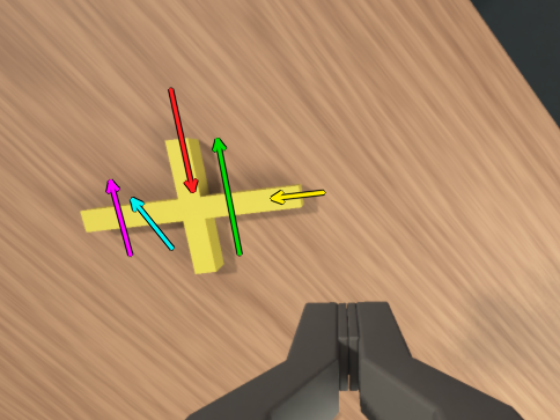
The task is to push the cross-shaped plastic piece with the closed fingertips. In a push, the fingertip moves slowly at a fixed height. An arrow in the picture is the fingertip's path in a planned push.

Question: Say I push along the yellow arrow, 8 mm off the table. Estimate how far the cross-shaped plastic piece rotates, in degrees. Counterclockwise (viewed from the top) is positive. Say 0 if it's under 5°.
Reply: 0
